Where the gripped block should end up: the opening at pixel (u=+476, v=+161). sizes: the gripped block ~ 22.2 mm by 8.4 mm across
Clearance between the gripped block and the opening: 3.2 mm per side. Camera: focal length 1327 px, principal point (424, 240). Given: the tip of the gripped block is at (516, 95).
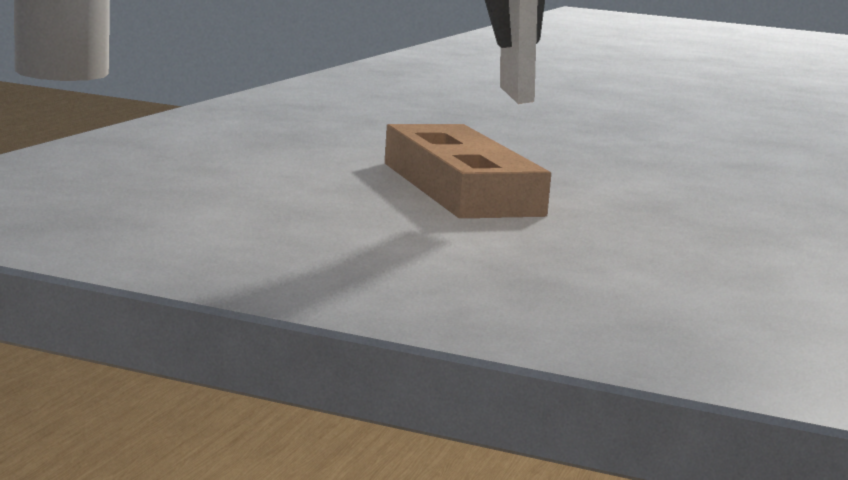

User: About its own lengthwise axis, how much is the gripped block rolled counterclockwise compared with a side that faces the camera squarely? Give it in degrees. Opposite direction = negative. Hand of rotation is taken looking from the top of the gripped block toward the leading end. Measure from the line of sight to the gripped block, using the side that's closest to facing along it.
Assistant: +23

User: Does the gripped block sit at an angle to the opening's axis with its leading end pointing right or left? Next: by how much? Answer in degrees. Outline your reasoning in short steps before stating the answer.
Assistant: Leading end at (516, 95)
30 mm back along its center line: (518, 33)
If it were straight, that would be at (522, 30)
The difference has a component of 4.2 px left
At about 2.19 px/mm, that's 4.2 / 2.19 = 1.9 mm
Its top leans asin(1.9 / 30) = 4° that way, so its leading end points right
Answer: Right, 4 degrees

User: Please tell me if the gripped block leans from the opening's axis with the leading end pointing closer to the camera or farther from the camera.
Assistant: Farther

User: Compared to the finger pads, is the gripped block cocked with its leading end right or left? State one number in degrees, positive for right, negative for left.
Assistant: 0
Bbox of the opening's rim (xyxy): [451, 154, 503, 168]
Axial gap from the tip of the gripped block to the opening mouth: 30.2 mm
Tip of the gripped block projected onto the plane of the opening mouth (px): (511, 158)
